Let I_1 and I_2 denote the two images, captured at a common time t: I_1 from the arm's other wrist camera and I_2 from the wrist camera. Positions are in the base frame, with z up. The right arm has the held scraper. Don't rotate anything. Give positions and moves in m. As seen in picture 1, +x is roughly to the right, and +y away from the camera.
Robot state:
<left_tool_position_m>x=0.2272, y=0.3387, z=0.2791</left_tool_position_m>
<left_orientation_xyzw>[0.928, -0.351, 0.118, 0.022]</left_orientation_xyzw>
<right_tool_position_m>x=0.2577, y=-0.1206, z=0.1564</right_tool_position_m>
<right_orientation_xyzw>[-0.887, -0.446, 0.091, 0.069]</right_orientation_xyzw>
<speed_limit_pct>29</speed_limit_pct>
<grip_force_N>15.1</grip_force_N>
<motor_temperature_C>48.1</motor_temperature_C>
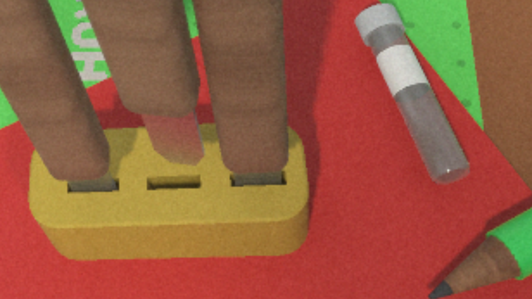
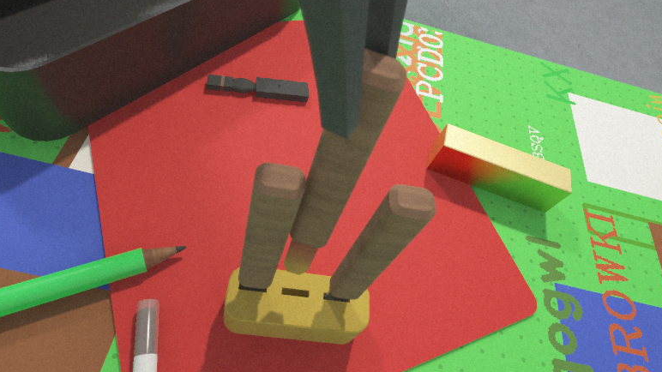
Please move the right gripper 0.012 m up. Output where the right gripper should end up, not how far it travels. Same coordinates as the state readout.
x=0.2577, y=-0.1206, z=0.1684

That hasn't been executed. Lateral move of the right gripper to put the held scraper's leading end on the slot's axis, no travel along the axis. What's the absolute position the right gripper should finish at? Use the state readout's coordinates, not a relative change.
x=0.2540, y=-0.1170, z=0.1564

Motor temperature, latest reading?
48.1 C
